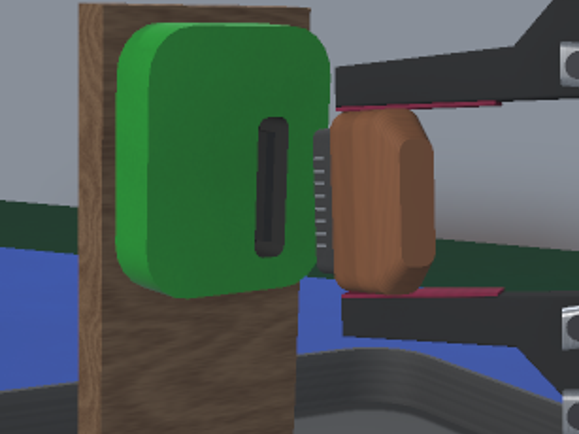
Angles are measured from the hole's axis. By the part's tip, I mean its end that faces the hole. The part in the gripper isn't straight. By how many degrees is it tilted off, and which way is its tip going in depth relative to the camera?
10.5°, tip away from the camera
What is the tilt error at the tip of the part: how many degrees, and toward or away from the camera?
10.5° away from the camera
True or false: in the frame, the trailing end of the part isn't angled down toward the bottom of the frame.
True
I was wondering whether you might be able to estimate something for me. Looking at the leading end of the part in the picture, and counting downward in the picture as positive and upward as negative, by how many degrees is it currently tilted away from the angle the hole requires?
+5.8°
